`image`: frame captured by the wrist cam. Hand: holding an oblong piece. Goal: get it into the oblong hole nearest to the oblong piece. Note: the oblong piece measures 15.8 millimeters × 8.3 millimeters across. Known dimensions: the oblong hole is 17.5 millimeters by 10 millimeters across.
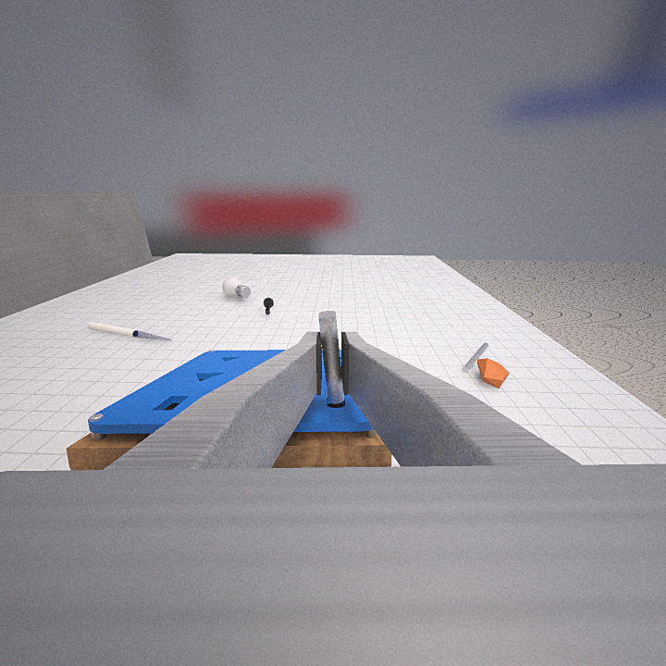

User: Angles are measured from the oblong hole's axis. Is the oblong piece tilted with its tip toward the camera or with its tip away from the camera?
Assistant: It's tilted 7° with its tip away from the camera.
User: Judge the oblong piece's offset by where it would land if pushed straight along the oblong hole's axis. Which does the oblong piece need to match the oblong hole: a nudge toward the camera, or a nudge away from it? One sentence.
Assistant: It needs a nudge away from the camera.
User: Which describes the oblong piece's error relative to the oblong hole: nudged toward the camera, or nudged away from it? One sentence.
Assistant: It's nudged toward the camera.
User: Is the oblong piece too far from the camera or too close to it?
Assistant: Too close to the camera, by 3.6 mm.
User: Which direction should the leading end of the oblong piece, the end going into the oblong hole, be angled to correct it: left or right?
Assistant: left
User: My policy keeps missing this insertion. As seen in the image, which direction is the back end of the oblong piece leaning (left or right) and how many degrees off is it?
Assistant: Left, 6 degrees
